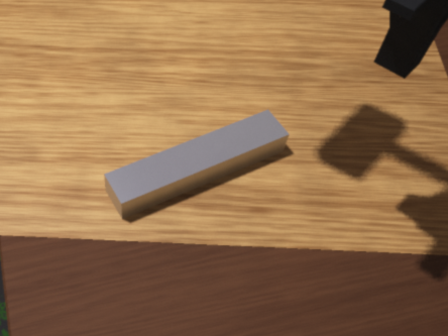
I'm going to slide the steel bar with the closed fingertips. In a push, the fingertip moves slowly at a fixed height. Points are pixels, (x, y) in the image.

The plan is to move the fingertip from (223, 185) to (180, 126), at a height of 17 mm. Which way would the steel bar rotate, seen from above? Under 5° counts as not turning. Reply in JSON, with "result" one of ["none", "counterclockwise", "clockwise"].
{"result": "counterclockwise"}
